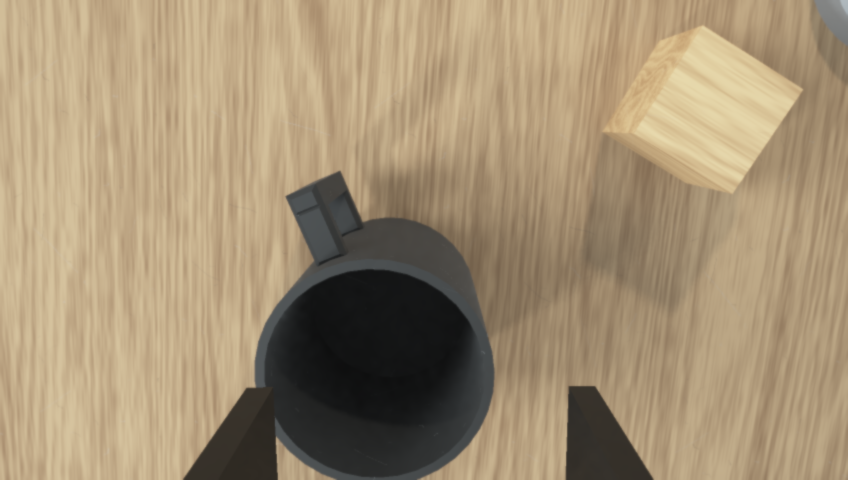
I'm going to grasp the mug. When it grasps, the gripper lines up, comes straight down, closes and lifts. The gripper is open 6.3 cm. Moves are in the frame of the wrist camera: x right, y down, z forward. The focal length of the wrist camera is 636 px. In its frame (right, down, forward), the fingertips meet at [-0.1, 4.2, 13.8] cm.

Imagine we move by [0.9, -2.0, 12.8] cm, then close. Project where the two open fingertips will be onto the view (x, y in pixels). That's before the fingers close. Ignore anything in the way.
[368, 294] and [518, 293]

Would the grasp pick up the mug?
Yes.

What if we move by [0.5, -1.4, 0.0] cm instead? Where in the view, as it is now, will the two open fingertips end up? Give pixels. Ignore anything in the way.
[300, 369] and [590, 368]

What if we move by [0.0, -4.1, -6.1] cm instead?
[160, 256] and [679, 253]

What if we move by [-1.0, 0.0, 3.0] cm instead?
[264, 400] and [502, 399]

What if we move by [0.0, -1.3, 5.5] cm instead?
[318, 336] and [525, 335]
